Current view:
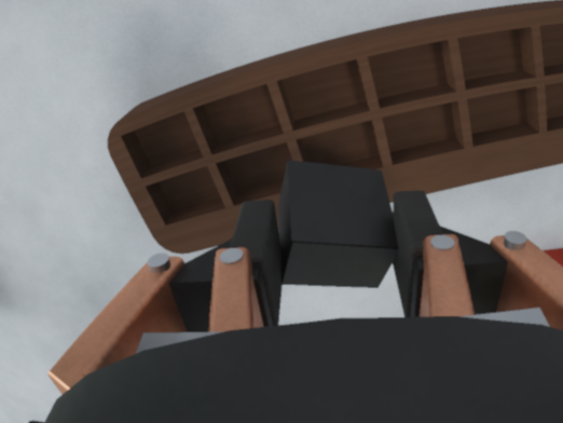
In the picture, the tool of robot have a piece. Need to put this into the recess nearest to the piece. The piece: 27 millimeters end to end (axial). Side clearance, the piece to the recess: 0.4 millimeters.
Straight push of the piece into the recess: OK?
No. Tilt the piece's tail end 3° left and 17° towards the camera, pivoting on its leading end. Twist it 27° counterclockwise, as seen from its tail end. Shift the piece 4 mm right and 3 mm away from the camera. Then guide it straight in.
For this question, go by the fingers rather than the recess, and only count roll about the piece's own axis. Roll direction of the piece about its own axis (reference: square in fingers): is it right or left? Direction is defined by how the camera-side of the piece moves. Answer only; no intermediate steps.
right
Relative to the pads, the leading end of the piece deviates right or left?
left
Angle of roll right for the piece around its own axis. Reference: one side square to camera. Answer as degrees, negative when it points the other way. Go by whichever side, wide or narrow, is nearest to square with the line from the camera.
18
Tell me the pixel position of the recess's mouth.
(340, 153)
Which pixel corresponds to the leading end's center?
(328, 187)
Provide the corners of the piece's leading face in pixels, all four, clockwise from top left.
(287, 159), (381, 169), (363, 212), (278, 205)
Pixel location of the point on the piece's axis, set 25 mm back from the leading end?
(338, 262)
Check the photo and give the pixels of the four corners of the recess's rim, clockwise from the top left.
(295, 139), (372, 119), (383, 167), (310, 185)
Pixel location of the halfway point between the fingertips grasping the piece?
(335, 232)
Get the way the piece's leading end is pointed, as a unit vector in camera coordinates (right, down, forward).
[-0.12, -0.79, 0.61]
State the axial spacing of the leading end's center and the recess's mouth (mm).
30 mm
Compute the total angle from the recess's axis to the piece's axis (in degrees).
18°
